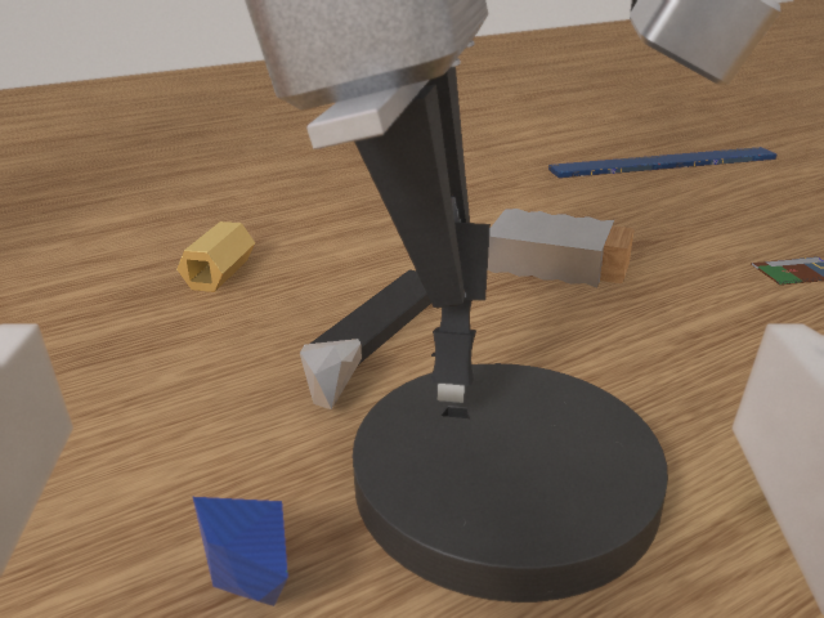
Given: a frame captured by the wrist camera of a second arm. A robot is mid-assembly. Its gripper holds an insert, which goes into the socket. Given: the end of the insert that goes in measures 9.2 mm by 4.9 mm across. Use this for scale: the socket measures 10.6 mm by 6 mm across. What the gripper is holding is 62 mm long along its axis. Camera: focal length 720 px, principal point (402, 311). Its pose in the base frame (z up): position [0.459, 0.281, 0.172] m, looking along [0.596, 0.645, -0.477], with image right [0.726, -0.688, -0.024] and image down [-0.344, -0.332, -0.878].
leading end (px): (451, 400)
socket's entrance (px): (456, 411)
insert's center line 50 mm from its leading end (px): (458, 258)
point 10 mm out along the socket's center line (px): (456, 389)
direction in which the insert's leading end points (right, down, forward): [-0.04, 0.99, 0.14]
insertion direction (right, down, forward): [0.02, 0.88, 0.48]
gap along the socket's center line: 8 mm
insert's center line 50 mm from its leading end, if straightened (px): (452, 272)
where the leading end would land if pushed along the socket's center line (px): (450, 419)
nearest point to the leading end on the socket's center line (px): (456, 392)

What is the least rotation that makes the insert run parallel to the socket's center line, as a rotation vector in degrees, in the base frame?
[12, -17, 0]

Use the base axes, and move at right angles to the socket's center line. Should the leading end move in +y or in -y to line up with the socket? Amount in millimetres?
+y, 2 mm

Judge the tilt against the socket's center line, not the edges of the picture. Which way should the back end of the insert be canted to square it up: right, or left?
It should be canted left.

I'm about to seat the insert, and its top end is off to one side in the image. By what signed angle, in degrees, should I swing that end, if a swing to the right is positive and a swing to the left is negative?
-2.4°

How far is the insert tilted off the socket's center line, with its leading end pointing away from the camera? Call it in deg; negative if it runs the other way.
-20.6

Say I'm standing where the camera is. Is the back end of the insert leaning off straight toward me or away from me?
Away

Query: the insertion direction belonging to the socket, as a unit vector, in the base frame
[0.00, 0.00, -1.00]

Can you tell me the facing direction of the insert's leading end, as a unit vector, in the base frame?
[-0.29, -0.21, -0.94]

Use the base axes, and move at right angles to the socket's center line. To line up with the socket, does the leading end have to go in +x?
yes

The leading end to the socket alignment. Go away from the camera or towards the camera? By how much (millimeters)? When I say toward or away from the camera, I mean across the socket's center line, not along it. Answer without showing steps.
away, 5 mm

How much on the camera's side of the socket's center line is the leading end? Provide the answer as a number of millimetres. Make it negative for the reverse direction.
5
